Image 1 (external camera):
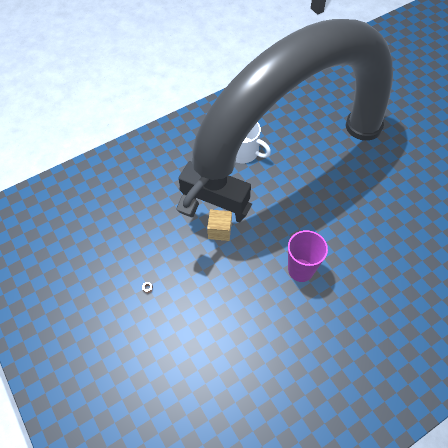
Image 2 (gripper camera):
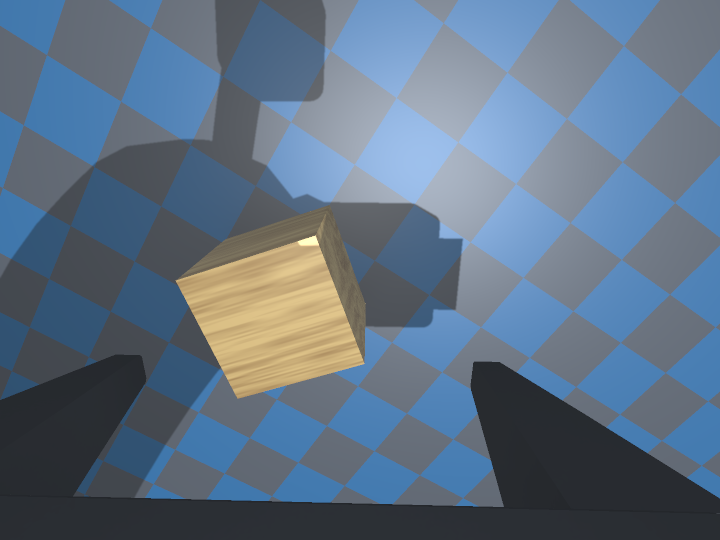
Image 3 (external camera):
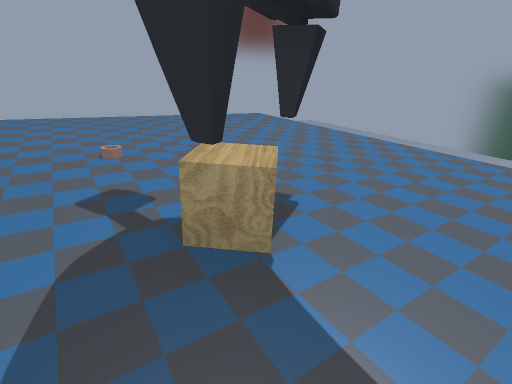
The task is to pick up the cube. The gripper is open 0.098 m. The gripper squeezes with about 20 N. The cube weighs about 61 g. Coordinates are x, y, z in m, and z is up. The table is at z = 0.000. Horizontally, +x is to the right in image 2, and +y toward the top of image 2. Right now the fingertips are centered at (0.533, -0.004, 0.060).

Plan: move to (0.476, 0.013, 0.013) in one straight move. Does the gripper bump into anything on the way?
Yes

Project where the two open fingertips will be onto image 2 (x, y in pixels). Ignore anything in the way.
(57, 260) and (302, 264)

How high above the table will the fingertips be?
0.013 m
